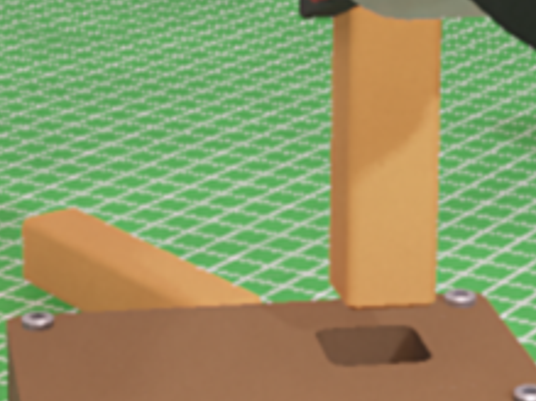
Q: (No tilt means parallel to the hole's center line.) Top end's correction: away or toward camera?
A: toward
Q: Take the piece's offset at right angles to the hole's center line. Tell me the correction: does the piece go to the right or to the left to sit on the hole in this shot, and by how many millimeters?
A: To the left, 1.4 millimeters
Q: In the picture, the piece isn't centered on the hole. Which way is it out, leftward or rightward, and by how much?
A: Rightward, 1.4 mm
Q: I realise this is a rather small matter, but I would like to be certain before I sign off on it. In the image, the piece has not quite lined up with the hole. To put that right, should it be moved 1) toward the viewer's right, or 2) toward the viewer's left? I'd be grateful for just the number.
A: 2
